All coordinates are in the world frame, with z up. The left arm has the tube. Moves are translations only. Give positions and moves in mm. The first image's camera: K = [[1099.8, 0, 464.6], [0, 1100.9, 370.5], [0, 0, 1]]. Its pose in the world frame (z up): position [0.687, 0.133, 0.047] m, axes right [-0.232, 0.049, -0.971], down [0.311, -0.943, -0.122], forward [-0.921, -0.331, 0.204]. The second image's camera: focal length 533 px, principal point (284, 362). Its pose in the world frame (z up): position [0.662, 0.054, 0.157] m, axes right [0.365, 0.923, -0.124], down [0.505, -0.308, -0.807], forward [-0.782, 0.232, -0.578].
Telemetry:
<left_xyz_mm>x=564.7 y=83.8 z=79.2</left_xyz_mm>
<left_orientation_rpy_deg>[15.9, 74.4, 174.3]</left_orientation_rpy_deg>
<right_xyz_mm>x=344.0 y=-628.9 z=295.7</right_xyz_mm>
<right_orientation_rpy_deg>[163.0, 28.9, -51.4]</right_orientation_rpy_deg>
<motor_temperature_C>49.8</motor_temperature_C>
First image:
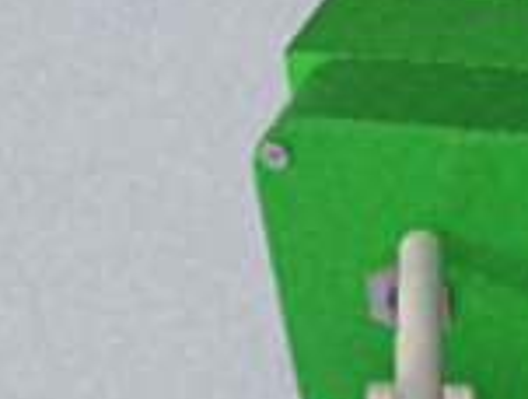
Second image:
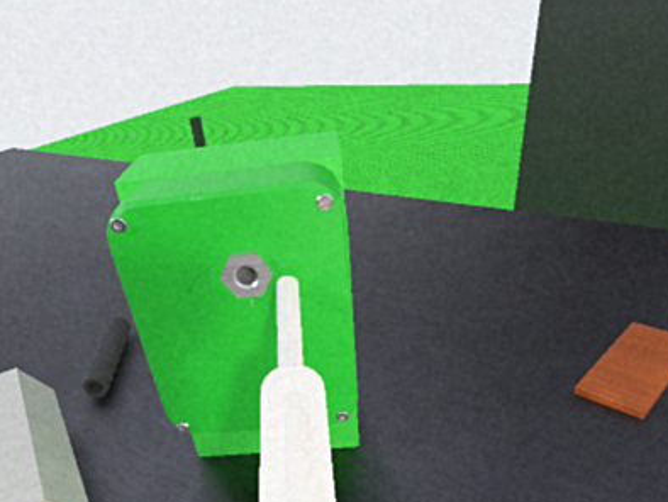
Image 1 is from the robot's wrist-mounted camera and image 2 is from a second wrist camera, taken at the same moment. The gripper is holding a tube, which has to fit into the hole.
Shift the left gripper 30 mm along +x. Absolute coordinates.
x=594.7 y=83.8 z=79.2
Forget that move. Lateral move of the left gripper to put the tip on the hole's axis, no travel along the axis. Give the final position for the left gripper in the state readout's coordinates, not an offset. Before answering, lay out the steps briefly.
Now at x=564.7 y=83.8 z=79.2
Move by x=-4.5 y=-10.4 z=3.2
x: 564.7 - 4.5 = 560.2
y: 83.8 - 10.4 = 73.4
z: 79.2 + 3.2 = 82.4
Answer: x=560.2 y=73.4 z=82.4
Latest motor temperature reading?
49.8 C
